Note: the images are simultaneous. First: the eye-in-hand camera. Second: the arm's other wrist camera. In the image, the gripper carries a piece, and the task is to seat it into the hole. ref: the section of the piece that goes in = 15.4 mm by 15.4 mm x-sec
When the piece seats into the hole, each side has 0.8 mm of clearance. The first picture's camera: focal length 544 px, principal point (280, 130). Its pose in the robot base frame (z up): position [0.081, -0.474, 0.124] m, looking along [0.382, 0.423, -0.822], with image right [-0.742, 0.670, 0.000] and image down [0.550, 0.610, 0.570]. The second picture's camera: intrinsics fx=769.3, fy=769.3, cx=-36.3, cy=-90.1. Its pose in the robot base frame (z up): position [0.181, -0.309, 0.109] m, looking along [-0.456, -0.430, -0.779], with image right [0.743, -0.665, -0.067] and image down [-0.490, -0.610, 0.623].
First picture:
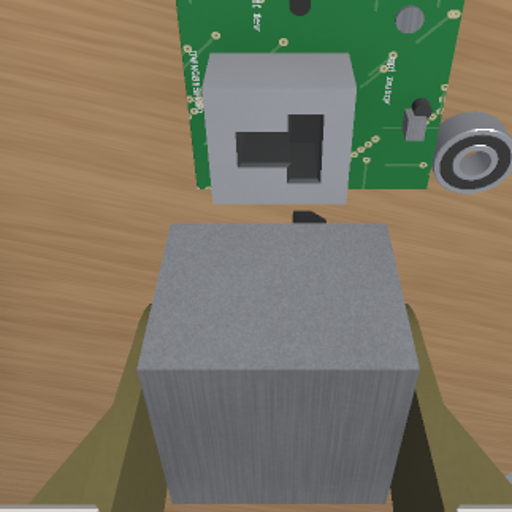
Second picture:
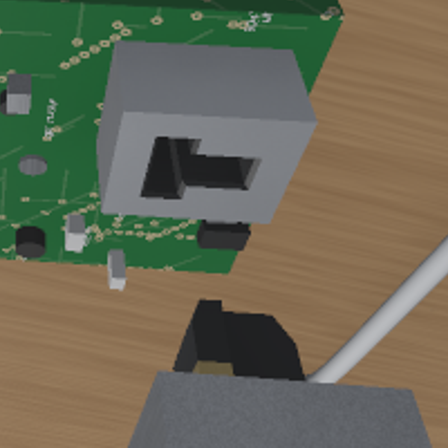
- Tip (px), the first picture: (279, 234)
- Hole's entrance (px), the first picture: (279, 150)
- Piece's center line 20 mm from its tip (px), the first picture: (278, 332)
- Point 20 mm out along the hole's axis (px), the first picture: (279, 215)
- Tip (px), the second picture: (229, 319)
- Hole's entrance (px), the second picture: (201, 171)
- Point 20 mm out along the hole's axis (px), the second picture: (223, 286)
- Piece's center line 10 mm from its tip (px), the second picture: (244, 393)
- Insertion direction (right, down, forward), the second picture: [0.07, -0.62, 0.78]
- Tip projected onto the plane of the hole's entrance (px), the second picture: (201, 171)
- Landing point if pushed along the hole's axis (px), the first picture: (279, 150)
